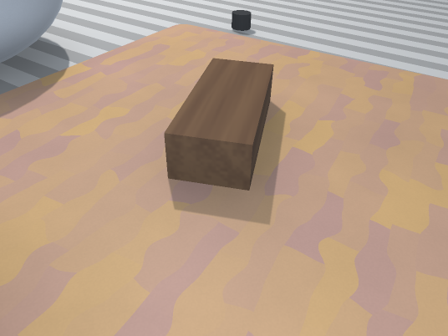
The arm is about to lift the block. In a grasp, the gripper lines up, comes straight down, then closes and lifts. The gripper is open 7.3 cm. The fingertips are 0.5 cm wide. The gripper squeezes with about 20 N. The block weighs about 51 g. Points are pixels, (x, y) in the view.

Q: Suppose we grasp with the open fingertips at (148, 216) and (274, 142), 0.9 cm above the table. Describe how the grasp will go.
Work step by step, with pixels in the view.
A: Way in: clear.
The fingers overlap it by 1.6 cm from their tips.
They only catch its edge, so the first finger pushes it aside.
Answer: A finger catches its edge, and pushes it aside.
